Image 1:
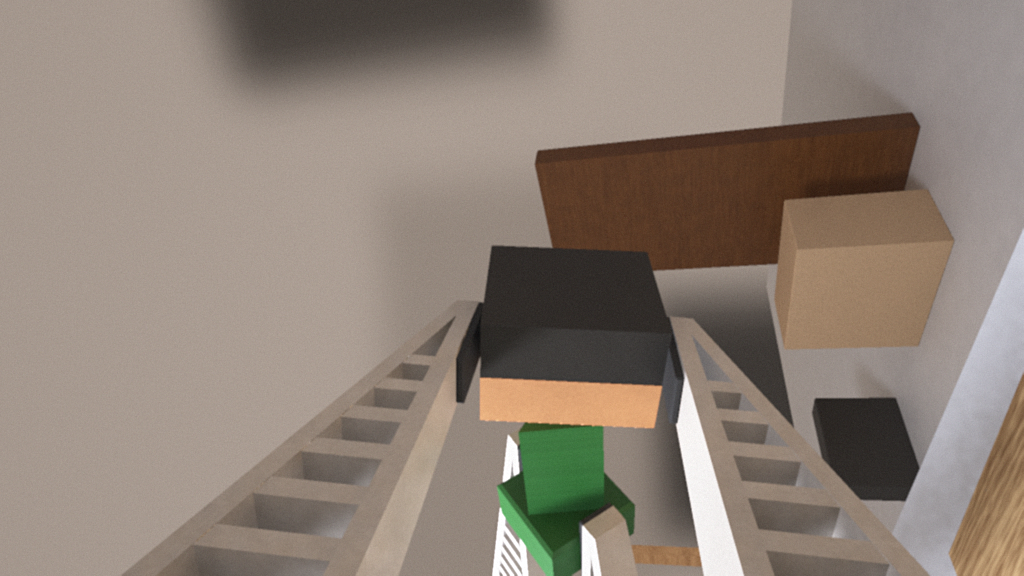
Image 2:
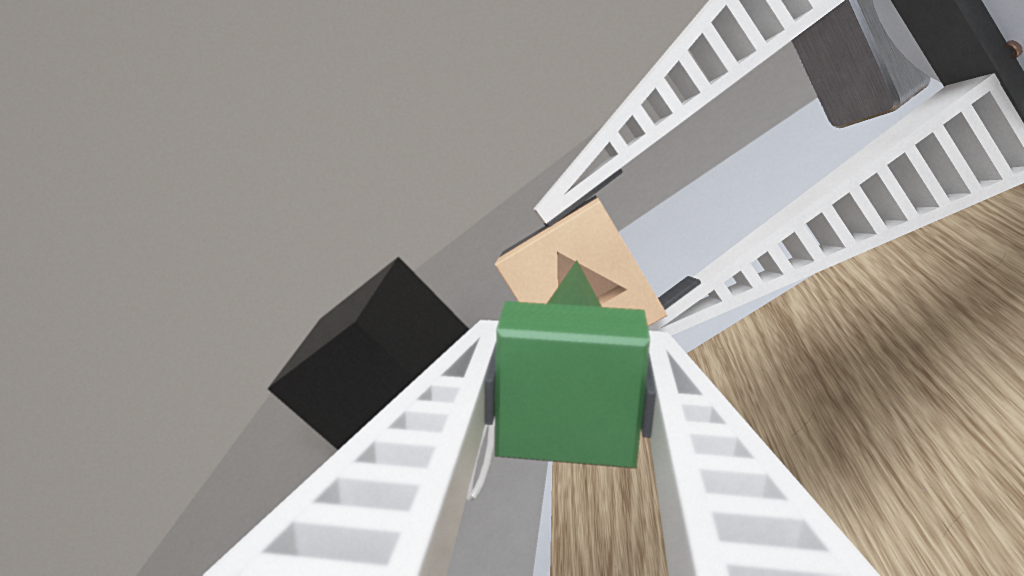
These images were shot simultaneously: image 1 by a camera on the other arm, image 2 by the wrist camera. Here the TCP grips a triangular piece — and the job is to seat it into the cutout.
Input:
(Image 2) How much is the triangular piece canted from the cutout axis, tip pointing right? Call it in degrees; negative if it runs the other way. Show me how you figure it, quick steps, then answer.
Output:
Tip at [574, 303]
30 mm back along its center line: [570, 358]
If it were straight, that would be at [576, 337]
The difference has a component of 4.9 px left
At about 4.93 px/mm, that's 4.9 / 4.93 = 1.0 mm
Its rear end leans asin(1.0 / 30) = 2° that way, so its tip points right
So: 2
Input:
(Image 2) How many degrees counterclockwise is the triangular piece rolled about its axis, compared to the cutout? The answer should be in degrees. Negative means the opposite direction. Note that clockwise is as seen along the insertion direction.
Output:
-34
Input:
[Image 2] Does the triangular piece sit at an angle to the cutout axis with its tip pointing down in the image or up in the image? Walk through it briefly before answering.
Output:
Tip at [574, 303]
30 mm back along its center line: [570, 358]
If it were straight, that would be at [576, 337]
The difference has a component of 21.9 px down in the image
At about 4.71 px/mm, that's 21.9 / 4.71 = 4.6 mm
Its rear end leans asin(4.6 / 30) = 9° that way, so its tip points up in the image
So: up
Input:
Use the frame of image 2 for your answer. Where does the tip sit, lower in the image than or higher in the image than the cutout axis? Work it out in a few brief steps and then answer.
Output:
Tip at [574, 303], cutout at [581, 290]
Gap along the axis ≈ 12.2 mm
Pushed straight in, it lands at [573, 292]
Its miss has a component of 2.6 px down in the image
Scale that way ≈ 3.68 px/mm
Offset = 2.6 / 3.68 = 0.7 mm
So: lower
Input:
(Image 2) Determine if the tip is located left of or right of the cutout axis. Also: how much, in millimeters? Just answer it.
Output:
left, 1.9 mm
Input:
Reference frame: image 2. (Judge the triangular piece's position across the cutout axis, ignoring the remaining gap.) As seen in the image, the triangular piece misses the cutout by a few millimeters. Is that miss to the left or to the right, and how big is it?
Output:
To the left, 1.9 mm
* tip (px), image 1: [558, 410]
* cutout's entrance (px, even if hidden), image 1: [564, 375]
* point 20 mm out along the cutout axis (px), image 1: [558, 440]
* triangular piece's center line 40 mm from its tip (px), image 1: [565, 508]
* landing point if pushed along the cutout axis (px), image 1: [562, 369]
